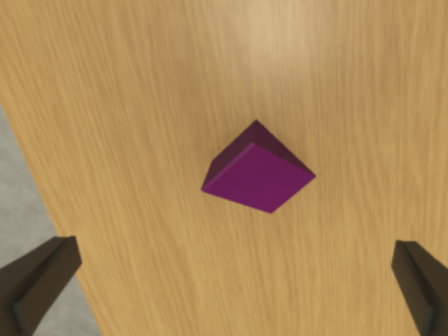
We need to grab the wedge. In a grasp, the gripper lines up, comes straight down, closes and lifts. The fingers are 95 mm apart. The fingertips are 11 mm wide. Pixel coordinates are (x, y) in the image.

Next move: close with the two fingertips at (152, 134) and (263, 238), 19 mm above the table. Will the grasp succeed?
No
